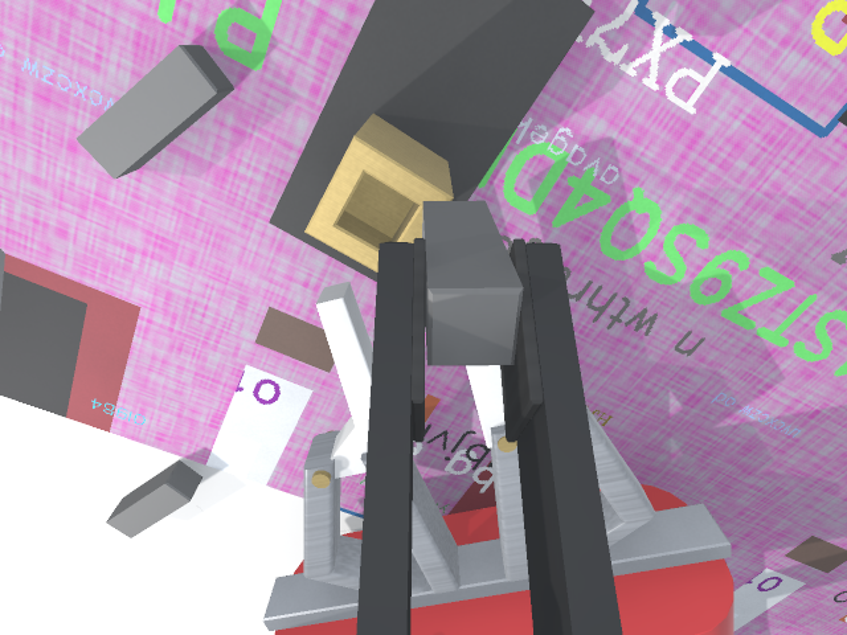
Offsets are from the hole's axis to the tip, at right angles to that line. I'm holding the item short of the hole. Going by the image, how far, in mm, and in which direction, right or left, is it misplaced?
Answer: 12.8 mm, right
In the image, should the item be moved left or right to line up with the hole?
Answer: Left
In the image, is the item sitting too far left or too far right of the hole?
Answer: Right
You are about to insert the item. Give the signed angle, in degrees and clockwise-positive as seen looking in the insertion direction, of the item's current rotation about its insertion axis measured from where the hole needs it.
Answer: -32°
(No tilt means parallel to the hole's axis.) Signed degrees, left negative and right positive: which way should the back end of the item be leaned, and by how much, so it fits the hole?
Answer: -2°
